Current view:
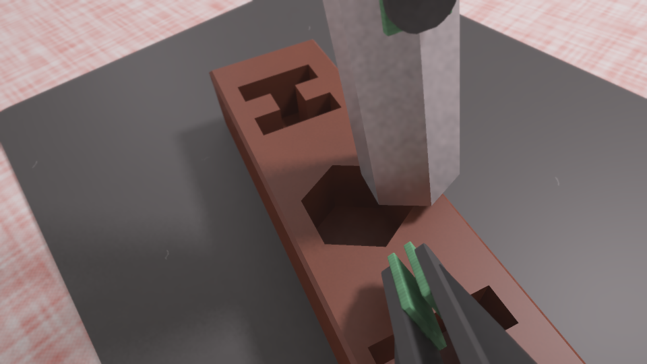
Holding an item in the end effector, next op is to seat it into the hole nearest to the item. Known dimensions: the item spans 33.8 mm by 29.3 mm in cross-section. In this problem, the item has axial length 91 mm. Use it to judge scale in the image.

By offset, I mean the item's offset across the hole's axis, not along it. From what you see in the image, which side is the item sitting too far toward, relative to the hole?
The right

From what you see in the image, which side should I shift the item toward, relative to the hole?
The left

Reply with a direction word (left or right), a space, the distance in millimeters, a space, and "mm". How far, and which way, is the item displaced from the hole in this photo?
right 17.1 mm

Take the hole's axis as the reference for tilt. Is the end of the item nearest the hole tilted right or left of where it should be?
right

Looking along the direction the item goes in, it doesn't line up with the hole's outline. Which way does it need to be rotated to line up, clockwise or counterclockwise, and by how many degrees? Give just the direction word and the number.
counterclockwise 7

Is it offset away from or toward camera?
Away

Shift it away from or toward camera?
Toward

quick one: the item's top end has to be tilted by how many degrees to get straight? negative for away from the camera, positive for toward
+6°

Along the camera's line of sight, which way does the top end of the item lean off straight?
Away from the camera
